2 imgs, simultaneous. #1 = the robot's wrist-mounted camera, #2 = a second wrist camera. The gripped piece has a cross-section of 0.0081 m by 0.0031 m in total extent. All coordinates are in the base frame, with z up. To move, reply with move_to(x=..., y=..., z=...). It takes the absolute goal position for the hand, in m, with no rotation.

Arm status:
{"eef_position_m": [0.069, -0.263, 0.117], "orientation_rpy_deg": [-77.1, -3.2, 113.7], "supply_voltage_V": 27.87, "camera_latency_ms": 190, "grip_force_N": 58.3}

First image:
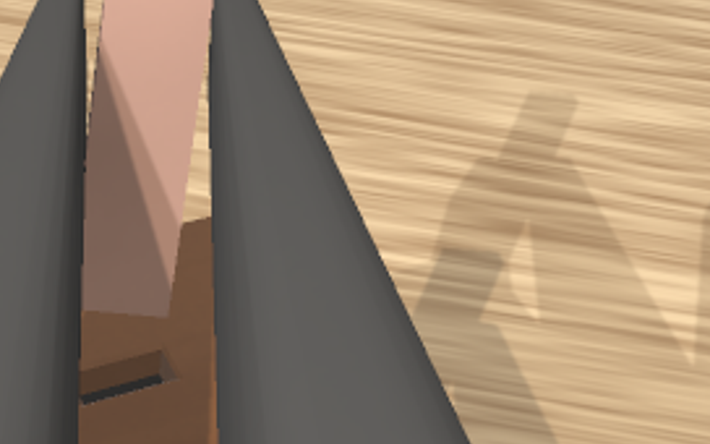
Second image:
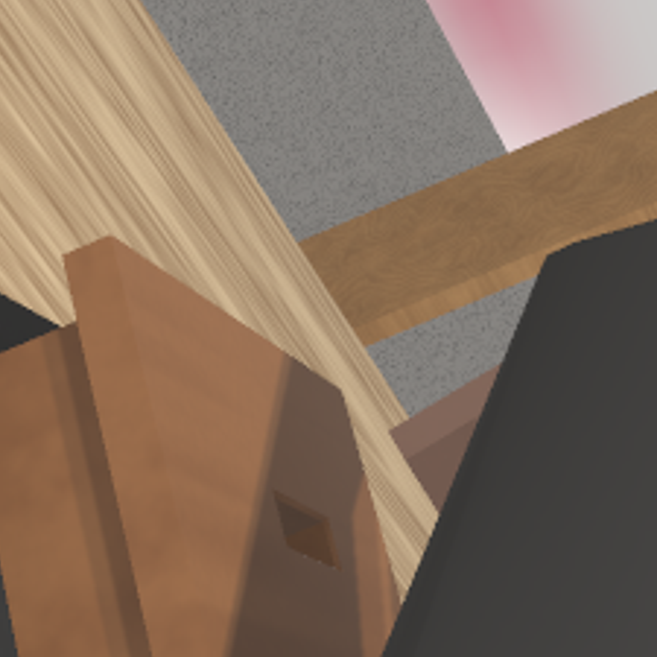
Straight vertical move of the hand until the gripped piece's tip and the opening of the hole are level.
move_to(x=0.069, y=-0.263, z=0.108)

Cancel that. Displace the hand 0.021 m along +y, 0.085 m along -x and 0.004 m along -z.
move_to(x=-0.016, y=-0.242, z=0.113)
